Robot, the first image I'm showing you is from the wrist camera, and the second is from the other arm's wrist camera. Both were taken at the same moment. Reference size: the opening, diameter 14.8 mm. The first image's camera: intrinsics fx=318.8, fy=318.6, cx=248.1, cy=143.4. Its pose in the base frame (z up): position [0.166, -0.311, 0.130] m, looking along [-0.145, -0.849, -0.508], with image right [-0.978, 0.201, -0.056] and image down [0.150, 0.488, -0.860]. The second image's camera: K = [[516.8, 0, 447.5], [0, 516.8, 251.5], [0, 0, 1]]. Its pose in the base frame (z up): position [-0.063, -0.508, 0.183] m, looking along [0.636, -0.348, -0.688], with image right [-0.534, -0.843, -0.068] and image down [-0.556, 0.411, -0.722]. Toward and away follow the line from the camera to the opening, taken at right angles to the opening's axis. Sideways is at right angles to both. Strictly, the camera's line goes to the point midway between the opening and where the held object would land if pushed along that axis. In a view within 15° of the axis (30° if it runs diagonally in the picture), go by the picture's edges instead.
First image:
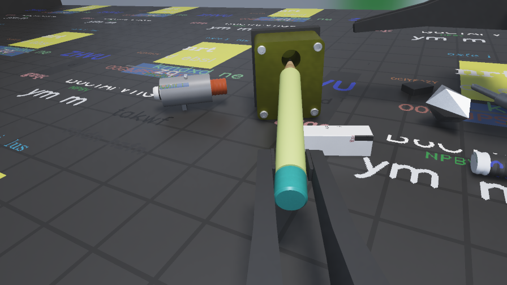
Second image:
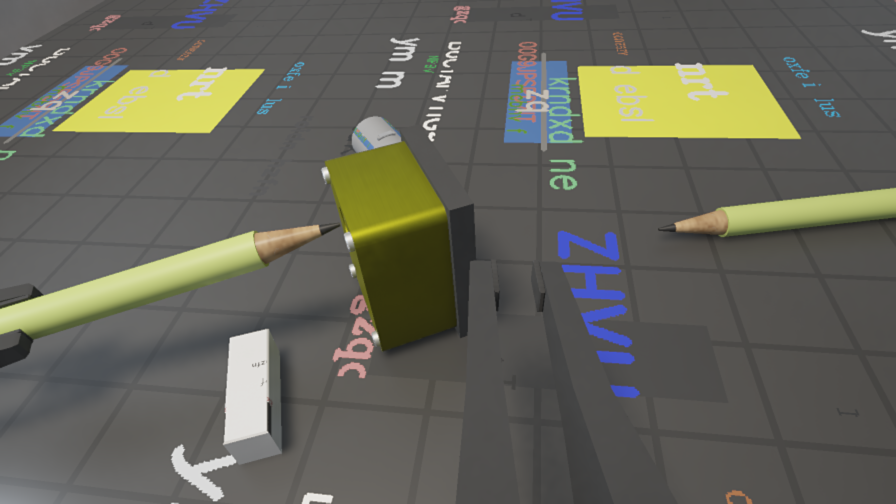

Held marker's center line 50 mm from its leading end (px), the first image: (290, 90)
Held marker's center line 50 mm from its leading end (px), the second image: (210, 264)
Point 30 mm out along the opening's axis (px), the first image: (295, 71)
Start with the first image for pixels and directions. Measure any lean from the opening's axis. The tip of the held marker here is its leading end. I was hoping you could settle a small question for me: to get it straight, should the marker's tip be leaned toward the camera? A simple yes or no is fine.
No
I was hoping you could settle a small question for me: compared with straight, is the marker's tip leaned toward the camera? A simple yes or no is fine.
Yes
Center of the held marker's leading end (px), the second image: (340, 224)
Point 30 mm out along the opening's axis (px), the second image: (265, 247)
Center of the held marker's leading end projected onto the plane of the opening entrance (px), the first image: (289, 59)
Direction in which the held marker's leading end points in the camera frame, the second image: [0.95, -0.30, 0.06]
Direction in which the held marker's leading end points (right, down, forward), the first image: [0.10, -0.61, 0.79]
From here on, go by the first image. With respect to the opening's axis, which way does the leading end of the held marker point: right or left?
Right
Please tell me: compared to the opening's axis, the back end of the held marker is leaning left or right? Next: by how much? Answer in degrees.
Left, 8°
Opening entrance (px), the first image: (291, 59)
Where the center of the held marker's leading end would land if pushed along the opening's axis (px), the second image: (344, 223)
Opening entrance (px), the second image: (345, 225)
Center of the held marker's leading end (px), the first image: (289, 59)
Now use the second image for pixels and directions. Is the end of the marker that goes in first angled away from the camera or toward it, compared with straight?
toward
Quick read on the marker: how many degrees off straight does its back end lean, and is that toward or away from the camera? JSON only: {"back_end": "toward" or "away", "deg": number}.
{"back_end": "away", "deg": 9}
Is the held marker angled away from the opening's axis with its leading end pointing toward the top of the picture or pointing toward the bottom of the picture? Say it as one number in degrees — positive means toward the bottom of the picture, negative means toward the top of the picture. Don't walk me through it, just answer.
-1
